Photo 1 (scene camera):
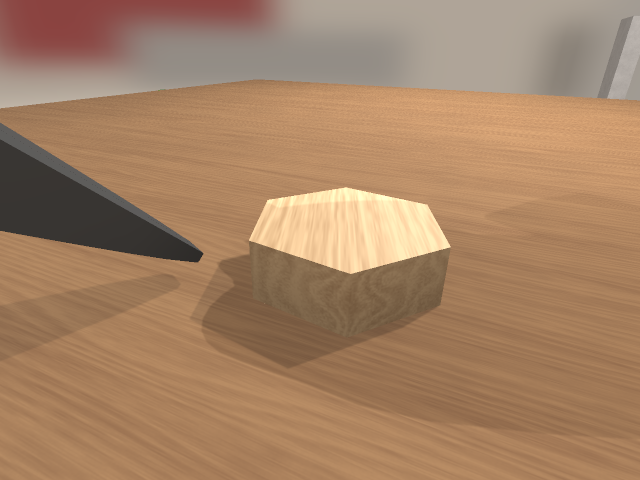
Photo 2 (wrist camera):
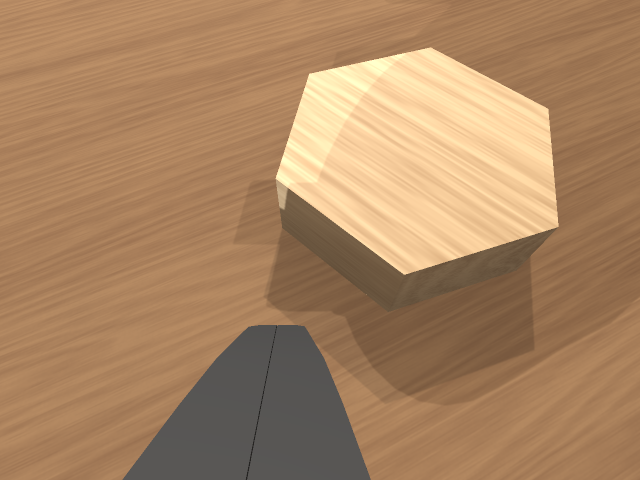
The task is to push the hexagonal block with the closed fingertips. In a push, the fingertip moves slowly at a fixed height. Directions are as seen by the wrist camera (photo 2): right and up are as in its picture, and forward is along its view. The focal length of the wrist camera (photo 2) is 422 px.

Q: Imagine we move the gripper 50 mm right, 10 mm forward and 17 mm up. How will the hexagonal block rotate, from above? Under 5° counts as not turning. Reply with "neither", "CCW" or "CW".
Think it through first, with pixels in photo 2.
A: The push goes from [277, 330] to [452, 264].
In photo 2, it goes mostly right.
The center of mass is at [410, 170]. Projected to the push's height, it's at [409, 175].
The push's line passes below the center of mass.
Pushing right, below the center of mass, turns it counterclockwise.
Answer: CCW
